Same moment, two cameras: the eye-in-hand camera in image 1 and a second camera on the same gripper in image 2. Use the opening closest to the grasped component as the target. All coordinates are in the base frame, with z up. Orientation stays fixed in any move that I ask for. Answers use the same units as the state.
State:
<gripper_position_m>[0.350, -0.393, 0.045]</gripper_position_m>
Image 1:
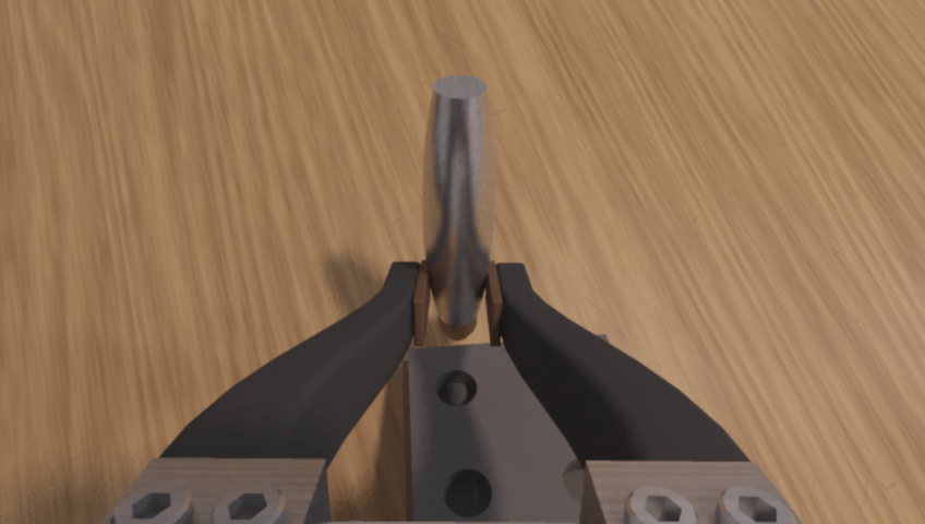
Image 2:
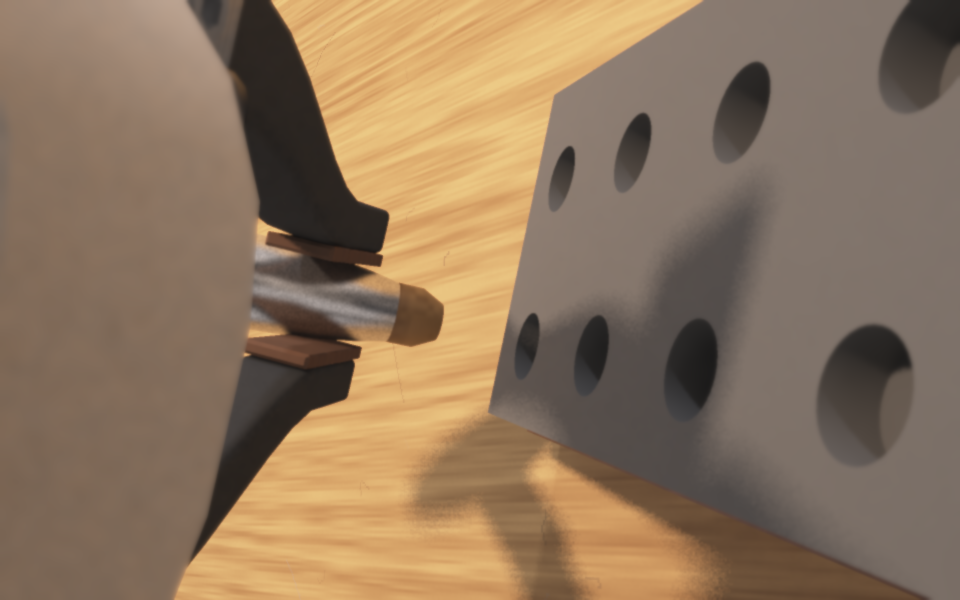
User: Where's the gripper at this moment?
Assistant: [0.350, -0.393, 0.045]
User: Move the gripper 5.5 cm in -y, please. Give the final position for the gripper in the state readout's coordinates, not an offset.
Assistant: [0.350, -0.448, 0.045]
